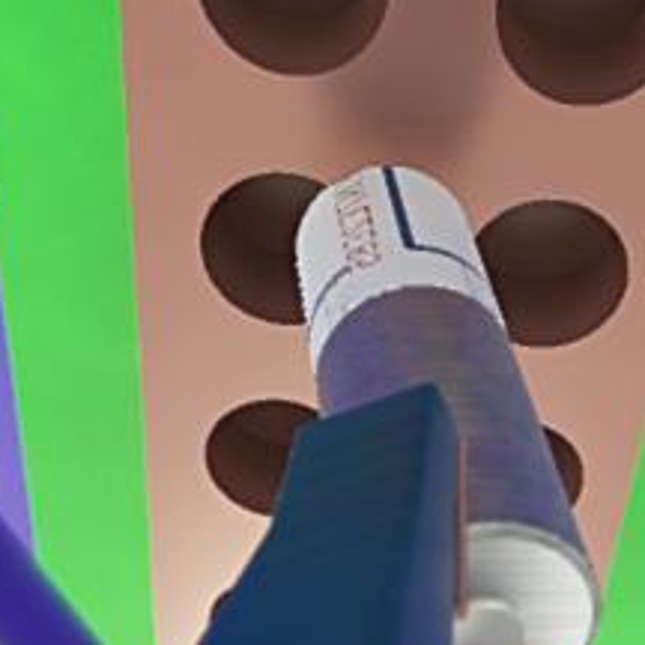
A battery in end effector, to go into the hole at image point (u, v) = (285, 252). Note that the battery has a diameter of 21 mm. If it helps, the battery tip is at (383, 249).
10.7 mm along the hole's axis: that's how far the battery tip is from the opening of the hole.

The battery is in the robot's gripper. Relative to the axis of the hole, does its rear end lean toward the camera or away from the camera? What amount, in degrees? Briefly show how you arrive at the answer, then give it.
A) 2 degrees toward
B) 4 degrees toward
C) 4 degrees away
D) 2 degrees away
Tip at (383, 249)
50 mm back along its center line: (444, 489)
If it were straight, that would be at (367, 516)
The difference has a component of 32.6 px toward the camera
At about 8.29 px/mm, that's 32.6 / 8.29 = 3.9 mm
Its rear end leans asin(3.9 / 50) = 4° that way, so its tip points away from the camera
=> B
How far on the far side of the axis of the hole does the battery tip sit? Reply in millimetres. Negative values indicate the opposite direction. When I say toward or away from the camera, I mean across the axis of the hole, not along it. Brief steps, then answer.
Tip at (383, 249), hole at (285, 252)
Gap along the axis ≈ 10.7 mm
Pushed straight in, it lands at (386, 206)
Its miss has a component of 59.3 px toward the camera
Scale that way ≈ 7.14 px/mm
Offset = 59.3 / 7.14 = 8.3 mm
=> -8.3
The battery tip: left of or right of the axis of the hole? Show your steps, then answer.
Tip at (383, 249), hole at (285, 252)
Gap along the axis ≈ 10.7 mm
Pushed straight in, it lands at (386, 206)
Its miss has a component of 95.4 px right
Scale that way ≈ 7.92 px/mm
Offset = 95.4 / 7.92 = 12.0 mm
=> right
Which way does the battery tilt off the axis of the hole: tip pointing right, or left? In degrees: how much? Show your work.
Tip at (383, 249)
50 mm back along its center line: (444, 489)
If it were straight, that would be at (367, 516)
The difference has a component of 71.6 px right
At about 10.61 px/mm, that's 71.6 / 10.61 = 6.7 mm
Its rear end leans asin(6.7 / 50) = 8° that way, so its tip points left
=> left, 8 degrees
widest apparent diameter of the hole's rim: 172 px
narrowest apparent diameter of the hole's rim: 150 px
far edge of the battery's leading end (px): (374, 327)
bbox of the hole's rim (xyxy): [200, 172, 369, 325]
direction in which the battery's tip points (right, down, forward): [-0.15, -0.65, 0.74]
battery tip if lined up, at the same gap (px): (278, 296)
